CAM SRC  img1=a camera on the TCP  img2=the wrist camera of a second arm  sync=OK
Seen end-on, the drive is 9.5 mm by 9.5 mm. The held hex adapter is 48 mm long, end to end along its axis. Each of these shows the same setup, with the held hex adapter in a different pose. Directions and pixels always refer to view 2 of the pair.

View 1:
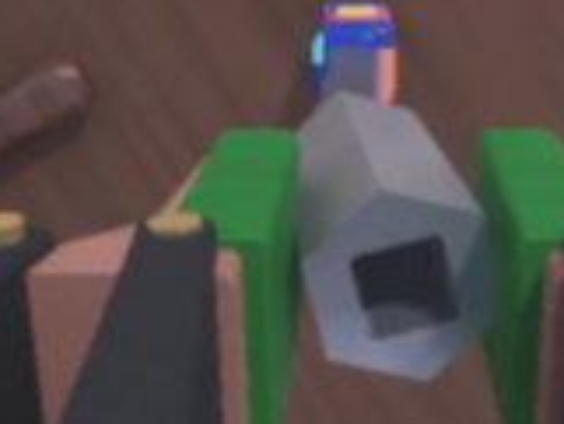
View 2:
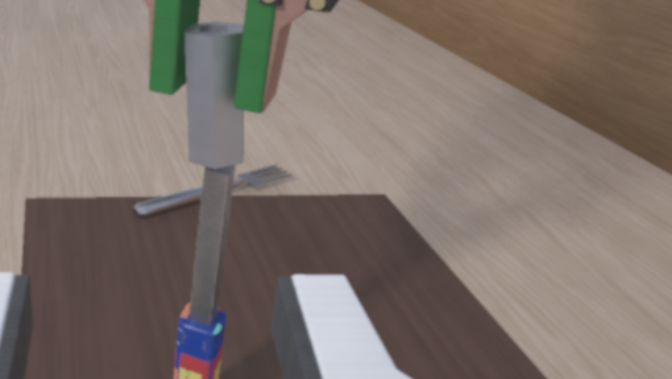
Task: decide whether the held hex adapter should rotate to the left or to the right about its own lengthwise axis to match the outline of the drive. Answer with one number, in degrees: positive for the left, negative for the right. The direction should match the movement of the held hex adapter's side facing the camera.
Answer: 13
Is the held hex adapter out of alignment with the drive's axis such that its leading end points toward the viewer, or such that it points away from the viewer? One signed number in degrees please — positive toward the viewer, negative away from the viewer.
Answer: 2
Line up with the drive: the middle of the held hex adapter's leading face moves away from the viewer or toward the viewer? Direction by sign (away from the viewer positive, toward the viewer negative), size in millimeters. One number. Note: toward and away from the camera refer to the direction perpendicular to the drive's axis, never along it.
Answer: -0.8

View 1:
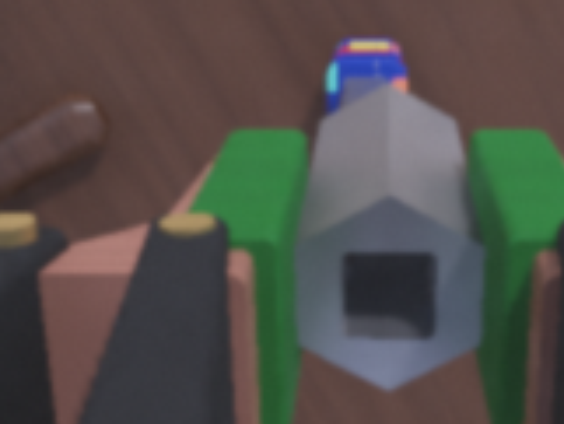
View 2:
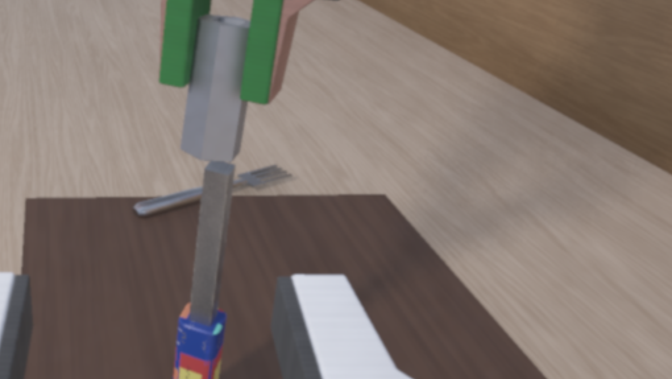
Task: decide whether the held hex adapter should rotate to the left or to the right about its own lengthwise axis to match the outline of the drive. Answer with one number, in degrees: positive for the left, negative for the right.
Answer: 0
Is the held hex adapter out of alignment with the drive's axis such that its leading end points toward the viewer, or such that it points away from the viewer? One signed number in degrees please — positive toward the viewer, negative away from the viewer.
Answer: 5
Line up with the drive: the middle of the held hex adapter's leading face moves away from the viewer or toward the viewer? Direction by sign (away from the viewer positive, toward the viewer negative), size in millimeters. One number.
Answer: 1.6

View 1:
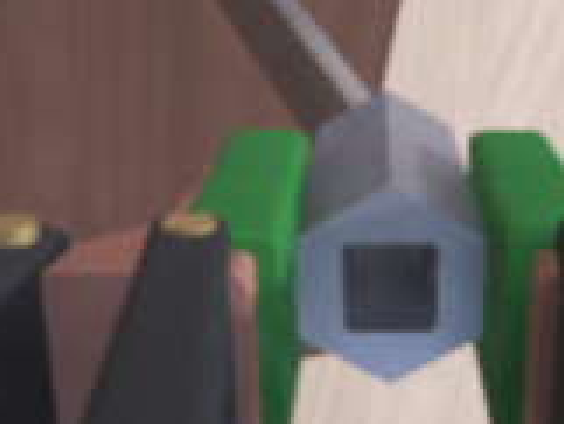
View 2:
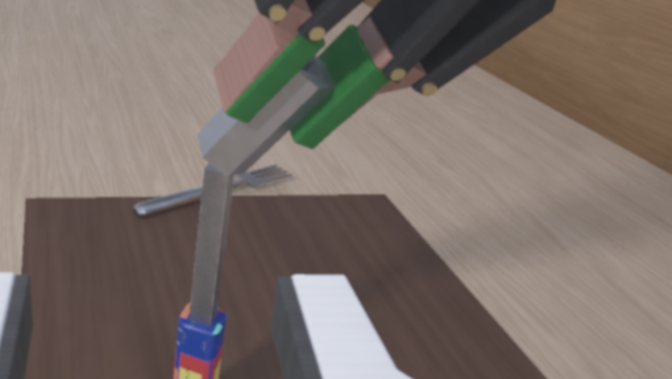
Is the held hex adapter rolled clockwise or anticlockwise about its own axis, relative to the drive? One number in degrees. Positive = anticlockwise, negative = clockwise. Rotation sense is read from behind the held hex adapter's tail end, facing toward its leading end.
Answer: 36
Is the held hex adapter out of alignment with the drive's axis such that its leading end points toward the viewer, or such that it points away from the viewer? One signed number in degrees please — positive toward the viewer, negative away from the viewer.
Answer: -13
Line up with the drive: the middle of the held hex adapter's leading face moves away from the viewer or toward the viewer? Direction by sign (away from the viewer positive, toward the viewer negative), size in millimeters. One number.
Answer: 1.5

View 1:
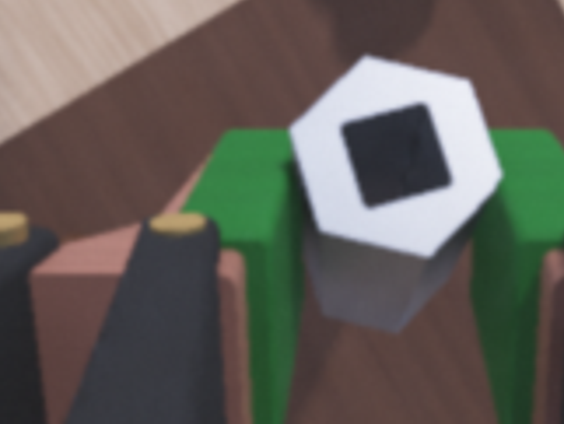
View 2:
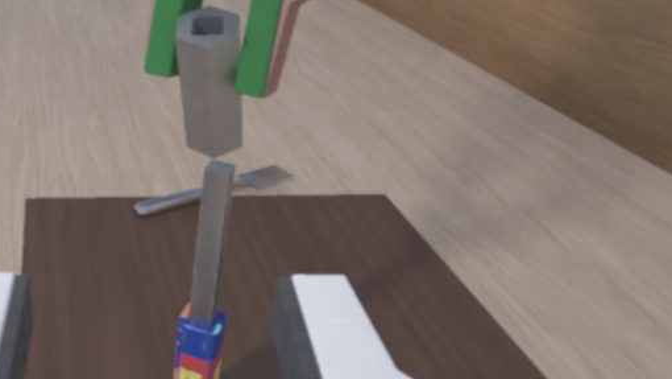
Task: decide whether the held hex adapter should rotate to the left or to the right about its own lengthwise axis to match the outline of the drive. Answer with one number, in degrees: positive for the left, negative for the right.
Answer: 16
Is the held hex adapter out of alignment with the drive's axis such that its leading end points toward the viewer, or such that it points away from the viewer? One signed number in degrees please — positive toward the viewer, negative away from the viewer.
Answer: -20
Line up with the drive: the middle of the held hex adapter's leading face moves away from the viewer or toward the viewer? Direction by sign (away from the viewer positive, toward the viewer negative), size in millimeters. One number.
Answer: 4.3
